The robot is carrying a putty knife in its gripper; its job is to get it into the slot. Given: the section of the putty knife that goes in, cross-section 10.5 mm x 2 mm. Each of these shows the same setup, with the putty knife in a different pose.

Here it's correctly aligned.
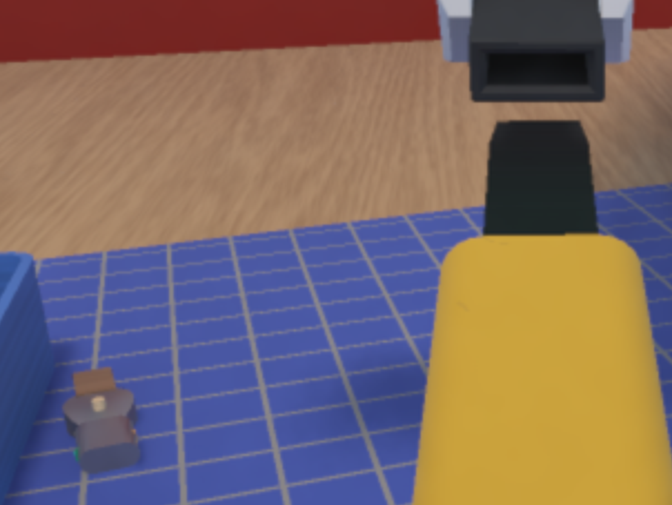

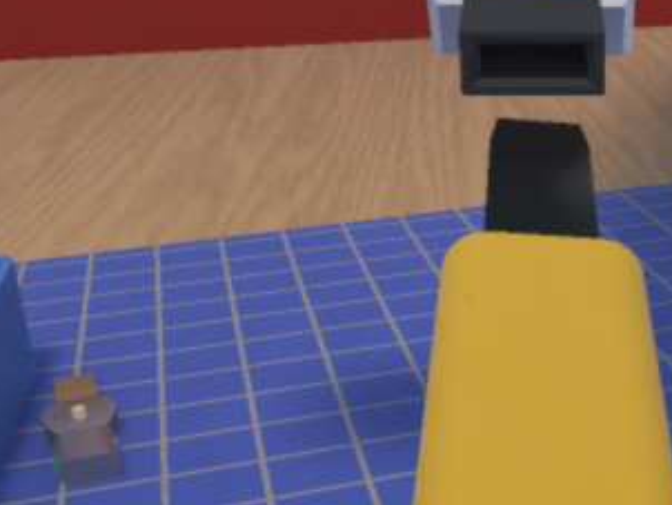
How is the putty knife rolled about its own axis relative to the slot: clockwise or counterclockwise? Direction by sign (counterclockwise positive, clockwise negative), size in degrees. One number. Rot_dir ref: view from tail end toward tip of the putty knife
-5

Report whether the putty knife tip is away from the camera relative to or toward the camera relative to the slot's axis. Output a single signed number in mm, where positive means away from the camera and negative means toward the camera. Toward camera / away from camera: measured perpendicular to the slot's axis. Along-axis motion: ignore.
4.5

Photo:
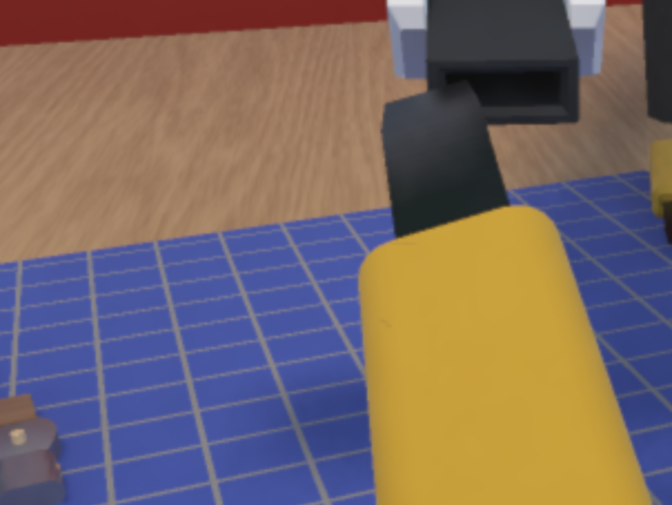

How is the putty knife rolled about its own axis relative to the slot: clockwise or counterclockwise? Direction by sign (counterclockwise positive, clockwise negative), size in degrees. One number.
14

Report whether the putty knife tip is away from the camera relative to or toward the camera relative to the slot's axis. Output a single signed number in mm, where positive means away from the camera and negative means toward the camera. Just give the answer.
-0.2

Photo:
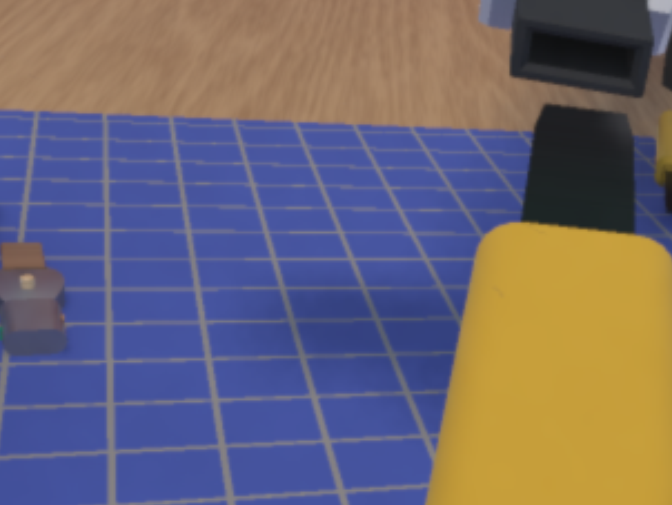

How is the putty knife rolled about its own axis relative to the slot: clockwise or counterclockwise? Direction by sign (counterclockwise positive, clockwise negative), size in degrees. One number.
3

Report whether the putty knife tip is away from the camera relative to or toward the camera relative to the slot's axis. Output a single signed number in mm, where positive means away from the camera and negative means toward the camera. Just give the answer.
0.0

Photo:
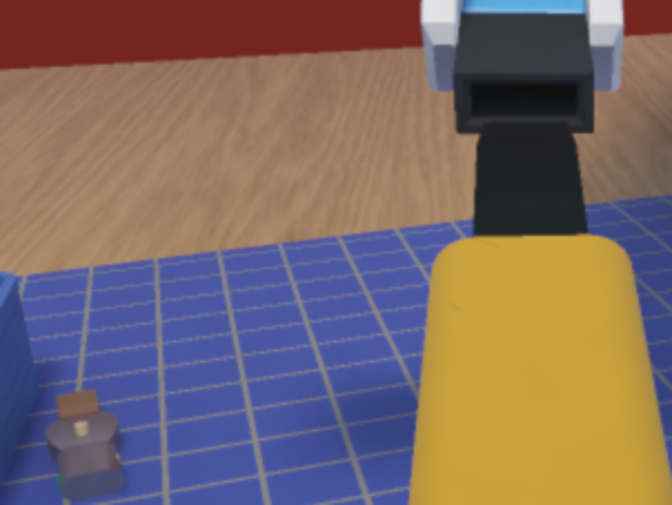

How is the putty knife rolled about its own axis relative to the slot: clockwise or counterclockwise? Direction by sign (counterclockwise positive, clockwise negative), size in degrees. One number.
0

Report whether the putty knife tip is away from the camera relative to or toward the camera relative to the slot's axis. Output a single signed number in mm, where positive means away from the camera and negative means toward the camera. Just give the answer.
-1.7
